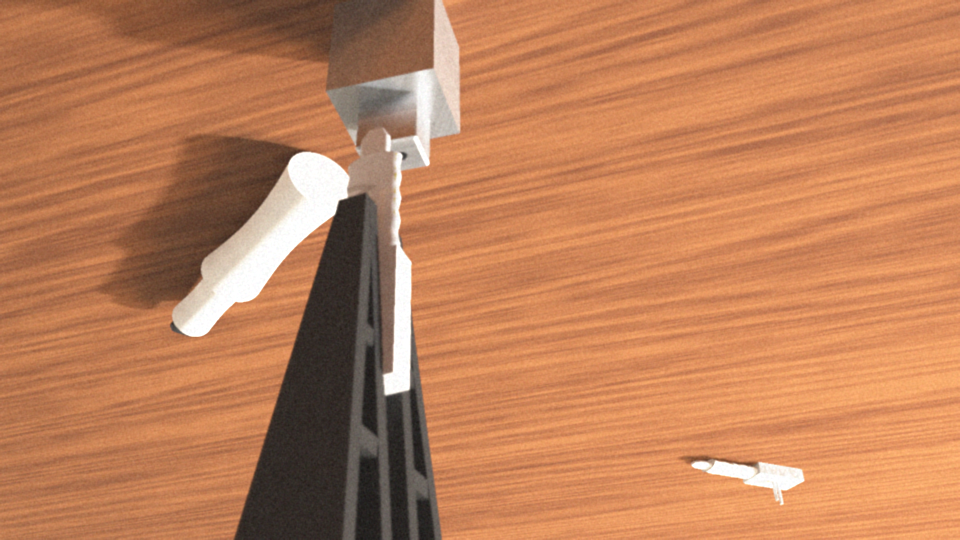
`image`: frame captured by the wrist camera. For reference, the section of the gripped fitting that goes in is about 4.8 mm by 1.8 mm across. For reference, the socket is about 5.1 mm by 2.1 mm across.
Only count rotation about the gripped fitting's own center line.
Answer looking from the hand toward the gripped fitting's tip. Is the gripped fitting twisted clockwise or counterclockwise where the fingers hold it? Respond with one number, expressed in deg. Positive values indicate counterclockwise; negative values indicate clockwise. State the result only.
-0.1
